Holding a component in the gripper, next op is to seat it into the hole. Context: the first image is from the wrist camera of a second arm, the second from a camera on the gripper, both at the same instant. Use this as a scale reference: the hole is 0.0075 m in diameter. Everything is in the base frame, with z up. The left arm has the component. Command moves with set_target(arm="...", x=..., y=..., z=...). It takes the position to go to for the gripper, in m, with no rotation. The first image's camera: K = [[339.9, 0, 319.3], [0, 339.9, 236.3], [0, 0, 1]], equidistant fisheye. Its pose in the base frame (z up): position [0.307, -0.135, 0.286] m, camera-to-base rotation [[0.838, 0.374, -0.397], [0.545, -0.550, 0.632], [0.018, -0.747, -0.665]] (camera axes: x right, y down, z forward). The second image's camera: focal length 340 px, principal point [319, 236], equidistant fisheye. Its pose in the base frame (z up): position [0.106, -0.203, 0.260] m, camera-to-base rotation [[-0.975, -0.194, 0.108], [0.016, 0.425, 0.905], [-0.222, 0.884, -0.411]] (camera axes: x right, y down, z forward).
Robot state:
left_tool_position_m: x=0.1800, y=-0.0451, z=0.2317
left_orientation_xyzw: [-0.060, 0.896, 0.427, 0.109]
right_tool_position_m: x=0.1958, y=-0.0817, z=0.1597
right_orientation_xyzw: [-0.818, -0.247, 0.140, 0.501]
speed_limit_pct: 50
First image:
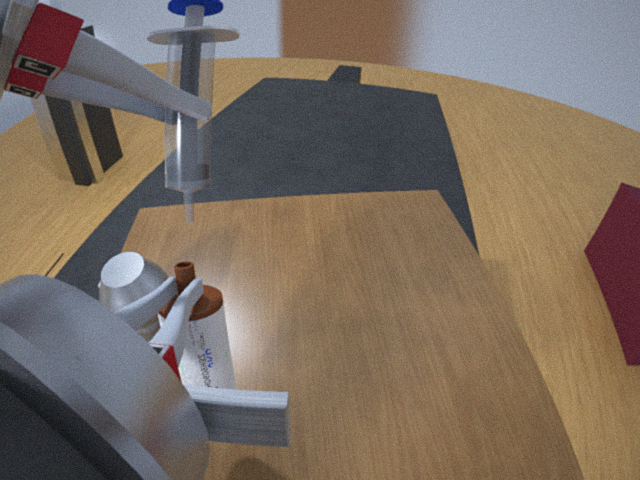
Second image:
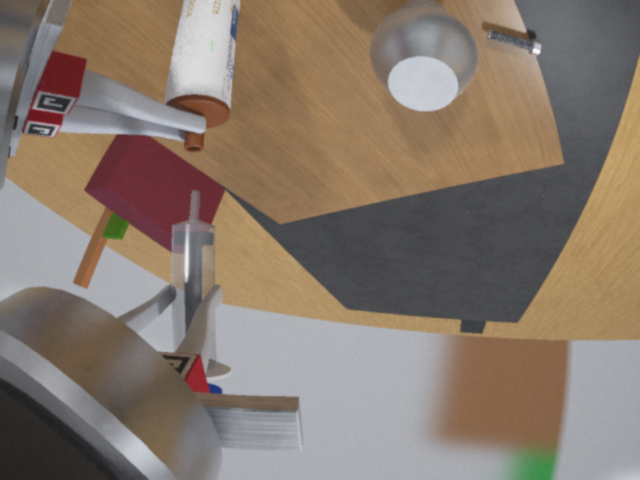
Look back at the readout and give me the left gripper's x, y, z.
x=0.1800, y=-0.0451, z=0.2317
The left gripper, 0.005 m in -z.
set_target(arm="left", x=0.1800, y=-0.0451, z=0.2267)
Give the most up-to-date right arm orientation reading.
[-0.818, -0.247, 0.140, 0.501]
